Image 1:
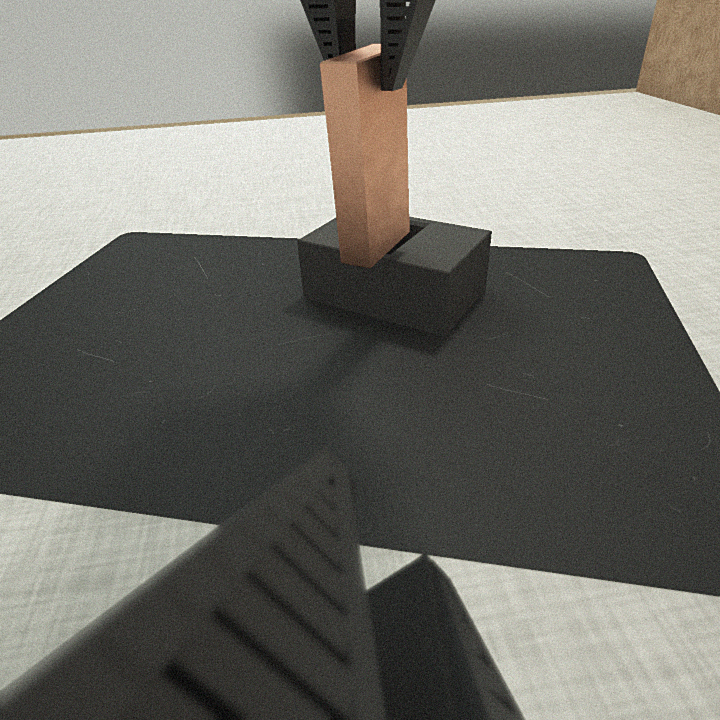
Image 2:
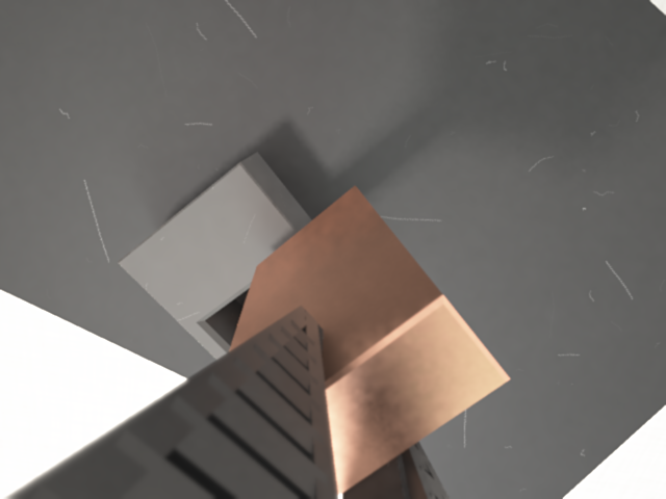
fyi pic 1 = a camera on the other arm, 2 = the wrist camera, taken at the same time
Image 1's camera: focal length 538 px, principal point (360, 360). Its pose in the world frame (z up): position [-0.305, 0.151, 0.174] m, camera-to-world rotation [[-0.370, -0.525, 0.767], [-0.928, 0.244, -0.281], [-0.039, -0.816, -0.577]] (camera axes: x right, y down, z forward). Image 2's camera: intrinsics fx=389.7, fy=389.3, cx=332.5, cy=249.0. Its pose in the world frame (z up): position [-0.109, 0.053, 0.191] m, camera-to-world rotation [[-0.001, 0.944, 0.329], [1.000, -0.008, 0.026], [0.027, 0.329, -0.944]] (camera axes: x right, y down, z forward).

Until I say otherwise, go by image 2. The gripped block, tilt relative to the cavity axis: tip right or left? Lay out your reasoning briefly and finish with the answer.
Tip at (320, 243)
50 mm back along its center line: (328, 308)
If it were straight, that would be at (319, 312)
The difference has a component of 8.6 px right
At about 4.34 px/mm, that's 8.6 / 4.34 = 2.0 mm
Its back end leans asin(2.0 / 50) = 2° that way, so its tip points left
So: left
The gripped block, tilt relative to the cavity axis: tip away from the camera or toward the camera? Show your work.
If it were straight, the gripped block would be seen about 18° from end-on
It's seen about 17° from end-on
Its back end leans 18 - 17 = 1° toward the camera, so its tip points away from the camera
So: away
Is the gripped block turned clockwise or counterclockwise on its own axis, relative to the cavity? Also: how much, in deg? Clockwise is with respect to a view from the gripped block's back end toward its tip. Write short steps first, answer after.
Across its tip, its midline runs from (274, 280) to (368, 204)
Matched to the cavity, that would run from (272, 279) to (369, 206)
So it's rolled about 2° counterclockwise
So: counterclockwise, 2°
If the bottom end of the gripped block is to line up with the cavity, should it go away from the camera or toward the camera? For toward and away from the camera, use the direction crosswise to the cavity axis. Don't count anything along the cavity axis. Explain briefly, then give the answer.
Image 2: tip at (320, 243), cavity at (261, 307)
Image 1: tip at (376, 247), cavity at (394, 234)
Let g be the gap along the axis, d the offset away from image 2's camera, and s the offset to the right in image 2
s ≈ 16.5 mm
In image 2 it looks -26.7 mm out along the axis: 0.48 g + 0.87 d - 0.1 s = -26.7
In image 1 it looks -6.2 mm out along the axis: 0.93 g + 0.37 d - 0.08 s = -6.2
Solving: g = 8.0 mm, d = -33.2 mm
So: away
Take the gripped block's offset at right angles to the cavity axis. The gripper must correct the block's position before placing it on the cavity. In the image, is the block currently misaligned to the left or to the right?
To the right
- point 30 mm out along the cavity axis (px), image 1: (394, 182)
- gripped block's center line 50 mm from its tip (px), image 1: (370, 147)
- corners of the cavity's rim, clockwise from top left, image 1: (360, 246), (399, 219), (425, 224), (388, 252)
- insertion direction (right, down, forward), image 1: [0.04, 0.82, 0.58]
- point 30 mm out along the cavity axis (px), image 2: (248, 351)
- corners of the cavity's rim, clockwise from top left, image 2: (203, 323), (292, 257), (321, 291), (233, 353)
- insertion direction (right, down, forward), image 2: [-0.03, -0.33, 0.94]
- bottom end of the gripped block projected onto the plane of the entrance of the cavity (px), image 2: (320, 236)
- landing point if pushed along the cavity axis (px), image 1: (377, 262)
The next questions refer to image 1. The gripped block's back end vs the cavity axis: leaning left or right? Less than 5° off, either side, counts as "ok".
ok
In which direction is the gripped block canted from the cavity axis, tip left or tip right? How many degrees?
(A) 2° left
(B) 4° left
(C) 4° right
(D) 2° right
D
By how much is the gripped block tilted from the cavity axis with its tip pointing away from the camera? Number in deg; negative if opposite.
2
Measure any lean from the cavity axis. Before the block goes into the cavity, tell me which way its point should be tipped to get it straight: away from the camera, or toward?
Toward
